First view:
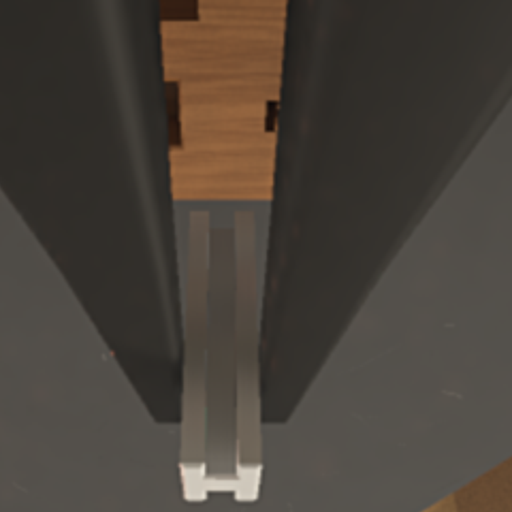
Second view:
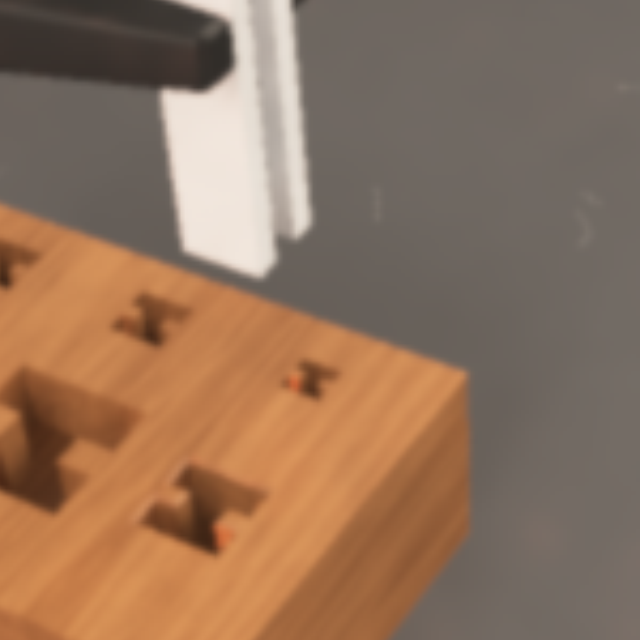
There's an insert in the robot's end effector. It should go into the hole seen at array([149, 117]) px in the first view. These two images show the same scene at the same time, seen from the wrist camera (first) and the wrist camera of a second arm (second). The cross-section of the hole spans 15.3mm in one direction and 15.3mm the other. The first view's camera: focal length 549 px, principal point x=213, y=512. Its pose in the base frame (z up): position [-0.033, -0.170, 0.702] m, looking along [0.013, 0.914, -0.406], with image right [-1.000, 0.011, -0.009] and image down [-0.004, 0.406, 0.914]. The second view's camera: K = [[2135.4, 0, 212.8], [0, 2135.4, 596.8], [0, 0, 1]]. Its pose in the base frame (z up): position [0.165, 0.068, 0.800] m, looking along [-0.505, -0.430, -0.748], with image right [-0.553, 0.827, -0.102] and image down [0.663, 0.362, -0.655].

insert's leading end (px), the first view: x=221, y=236
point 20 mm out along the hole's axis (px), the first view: x=144, y=170
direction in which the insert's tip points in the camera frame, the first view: [0.01, -0.91, 0.41]
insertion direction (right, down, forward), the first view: [0.01, -0.91, 0.41]
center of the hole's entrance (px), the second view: x=201, y=505
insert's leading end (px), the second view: x=247, y=240
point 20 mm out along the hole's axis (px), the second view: x=187, y=414
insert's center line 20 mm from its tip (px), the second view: x=234, y=129
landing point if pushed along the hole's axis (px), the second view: x=270, y=436
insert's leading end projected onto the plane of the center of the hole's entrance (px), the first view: x=222, y=121
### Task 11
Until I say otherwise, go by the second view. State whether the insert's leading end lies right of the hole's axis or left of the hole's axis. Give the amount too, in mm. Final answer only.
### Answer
12 mm right
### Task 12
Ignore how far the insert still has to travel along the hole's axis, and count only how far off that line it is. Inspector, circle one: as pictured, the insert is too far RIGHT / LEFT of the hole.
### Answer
Right
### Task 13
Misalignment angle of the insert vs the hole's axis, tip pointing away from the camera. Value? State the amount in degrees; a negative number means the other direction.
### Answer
0
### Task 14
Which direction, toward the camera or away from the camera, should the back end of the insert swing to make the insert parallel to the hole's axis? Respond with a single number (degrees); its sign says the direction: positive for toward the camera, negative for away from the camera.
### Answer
0
